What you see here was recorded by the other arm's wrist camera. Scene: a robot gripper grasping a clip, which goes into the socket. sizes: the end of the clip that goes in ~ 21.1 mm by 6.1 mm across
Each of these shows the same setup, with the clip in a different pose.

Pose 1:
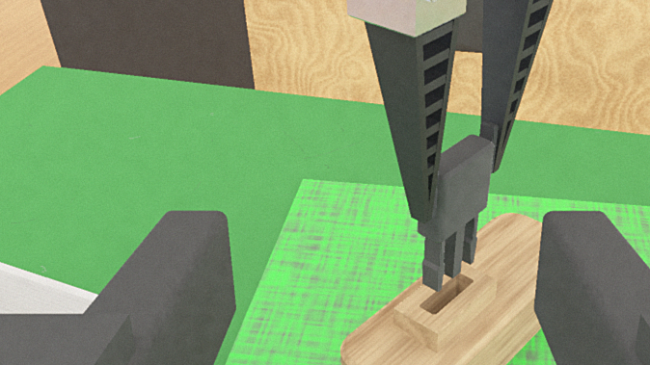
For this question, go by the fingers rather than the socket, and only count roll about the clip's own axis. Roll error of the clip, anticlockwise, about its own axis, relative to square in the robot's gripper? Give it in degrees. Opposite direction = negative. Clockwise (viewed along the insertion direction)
0
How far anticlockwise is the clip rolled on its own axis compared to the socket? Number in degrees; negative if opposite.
0
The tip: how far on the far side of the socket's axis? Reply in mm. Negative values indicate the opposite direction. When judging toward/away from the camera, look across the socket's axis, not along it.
0
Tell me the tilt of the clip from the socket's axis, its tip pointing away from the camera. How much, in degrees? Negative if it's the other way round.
0

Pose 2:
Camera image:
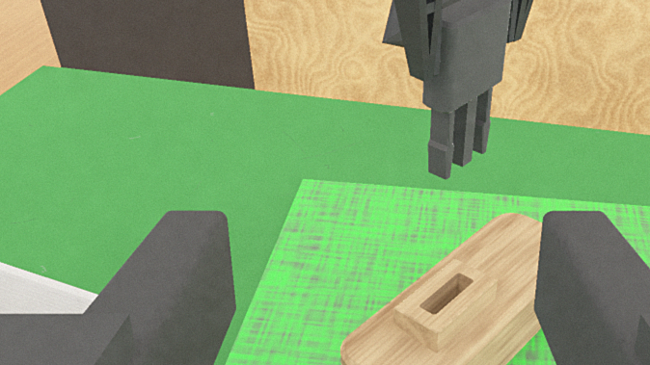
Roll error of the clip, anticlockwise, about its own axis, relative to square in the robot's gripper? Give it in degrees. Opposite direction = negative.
6
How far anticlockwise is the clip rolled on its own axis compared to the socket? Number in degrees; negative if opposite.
0
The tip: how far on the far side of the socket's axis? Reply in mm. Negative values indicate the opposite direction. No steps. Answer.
0
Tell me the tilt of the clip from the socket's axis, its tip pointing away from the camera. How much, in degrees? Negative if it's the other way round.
0

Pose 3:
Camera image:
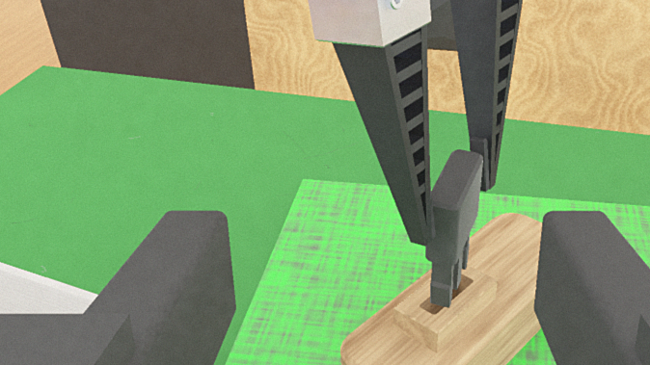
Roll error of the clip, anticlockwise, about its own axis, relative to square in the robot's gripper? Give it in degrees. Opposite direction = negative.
15
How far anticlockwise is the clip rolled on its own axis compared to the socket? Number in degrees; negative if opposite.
19
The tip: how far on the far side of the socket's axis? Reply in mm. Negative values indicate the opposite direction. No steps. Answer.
-3
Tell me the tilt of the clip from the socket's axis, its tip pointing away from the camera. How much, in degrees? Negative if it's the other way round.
6

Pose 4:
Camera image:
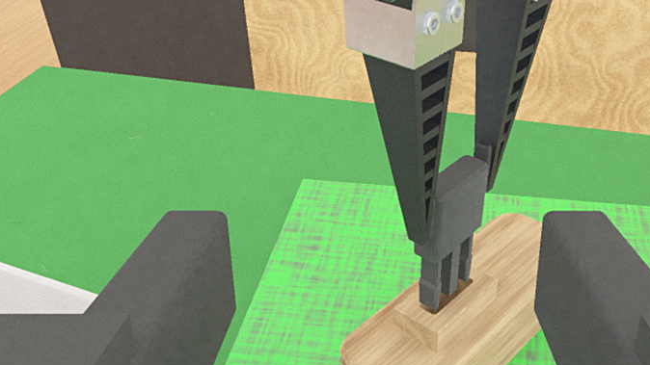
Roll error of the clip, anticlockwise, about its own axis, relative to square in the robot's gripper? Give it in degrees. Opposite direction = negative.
0
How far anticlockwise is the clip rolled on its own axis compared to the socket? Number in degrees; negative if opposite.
2
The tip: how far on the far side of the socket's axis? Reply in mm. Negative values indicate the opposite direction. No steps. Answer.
-2
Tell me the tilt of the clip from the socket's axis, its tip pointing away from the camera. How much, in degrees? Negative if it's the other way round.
0

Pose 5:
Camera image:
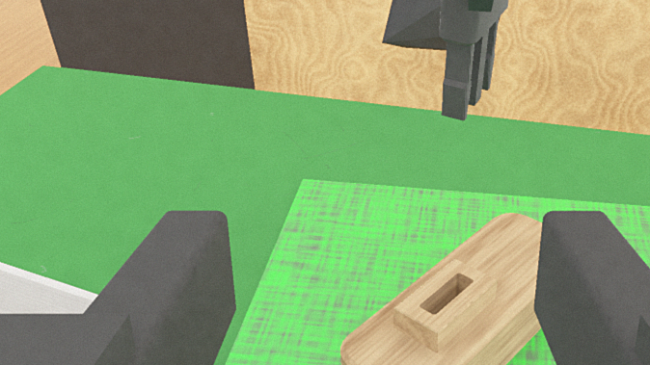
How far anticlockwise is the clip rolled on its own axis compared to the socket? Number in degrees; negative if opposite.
14
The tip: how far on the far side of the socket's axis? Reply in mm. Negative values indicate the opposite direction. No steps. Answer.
-2
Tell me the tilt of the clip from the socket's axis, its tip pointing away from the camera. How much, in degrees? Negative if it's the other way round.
2

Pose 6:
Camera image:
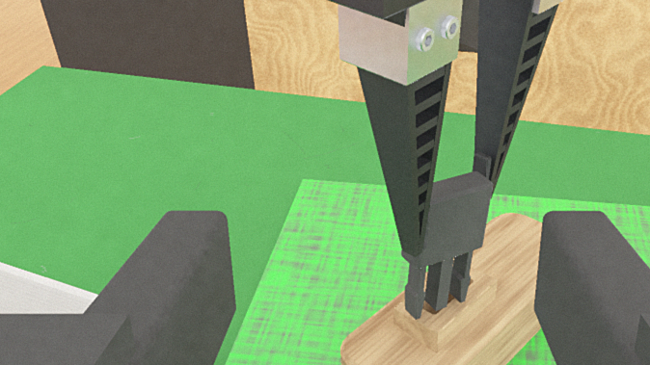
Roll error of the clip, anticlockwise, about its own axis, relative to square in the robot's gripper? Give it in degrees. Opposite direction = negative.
-18
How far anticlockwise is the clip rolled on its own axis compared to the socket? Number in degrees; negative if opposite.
-18
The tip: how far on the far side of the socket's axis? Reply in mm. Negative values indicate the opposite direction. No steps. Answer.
-7
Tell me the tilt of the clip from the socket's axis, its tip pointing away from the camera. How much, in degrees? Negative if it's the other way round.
-4

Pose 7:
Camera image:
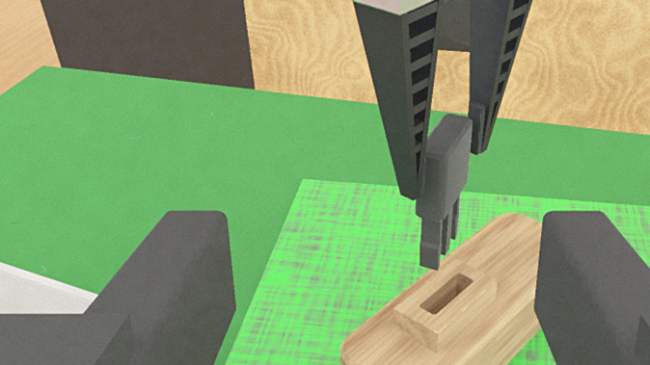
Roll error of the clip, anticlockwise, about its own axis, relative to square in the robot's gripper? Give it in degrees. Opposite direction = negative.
17
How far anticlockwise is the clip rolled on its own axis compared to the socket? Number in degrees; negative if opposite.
17
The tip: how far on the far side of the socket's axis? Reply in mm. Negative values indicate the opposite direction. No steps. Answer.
10
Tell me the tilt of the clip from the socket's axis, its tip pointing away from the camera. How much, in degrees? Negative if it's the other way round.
0

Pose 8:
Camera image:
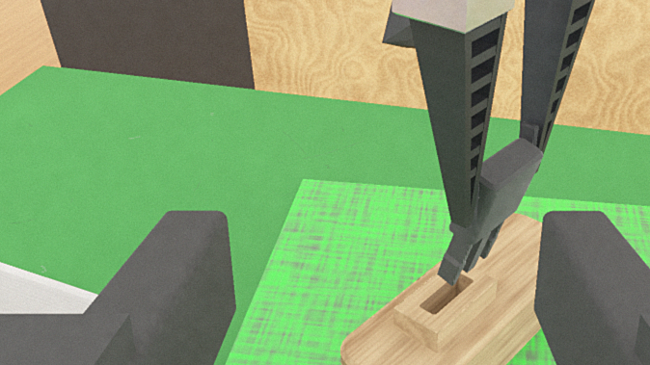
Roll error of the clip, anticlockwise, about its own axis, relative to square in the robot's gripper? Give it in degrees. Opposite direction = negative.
0
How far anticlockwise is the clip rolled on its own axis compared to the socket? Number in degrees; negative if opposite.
0
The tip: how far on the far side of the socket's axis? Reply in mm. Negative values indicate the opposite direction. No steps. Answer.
0
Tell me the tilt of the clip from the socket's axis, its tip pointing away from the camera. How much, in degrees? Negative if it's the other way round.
7
